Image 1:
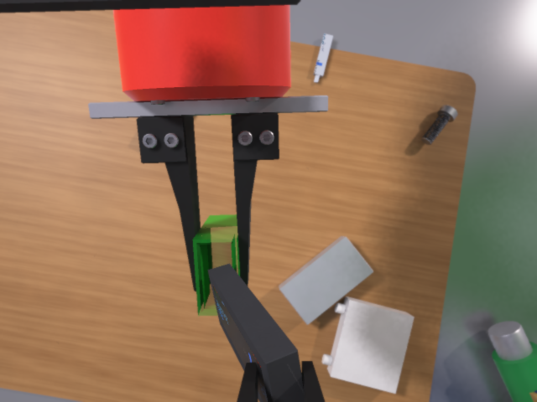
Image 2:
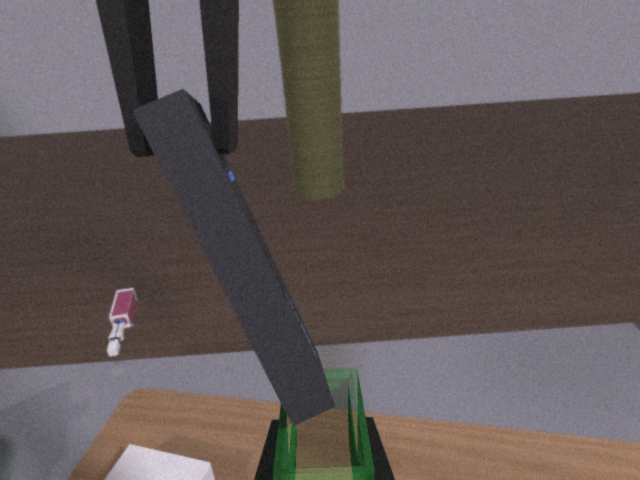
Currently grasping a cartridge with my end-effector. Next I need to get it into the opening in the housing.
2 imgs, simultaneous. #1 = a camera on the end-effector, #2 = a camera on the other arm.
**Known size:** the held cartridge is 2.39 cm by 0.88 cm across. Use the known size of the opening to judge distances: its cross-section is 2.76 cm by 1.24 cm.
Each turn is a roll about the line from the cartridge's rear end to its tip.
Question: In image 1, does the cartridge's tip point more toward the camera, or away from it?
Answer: Away
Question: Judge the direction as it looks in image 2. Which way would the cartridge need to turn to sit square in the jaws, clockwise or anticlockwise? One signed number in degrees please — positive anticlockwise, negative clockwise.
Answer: -8
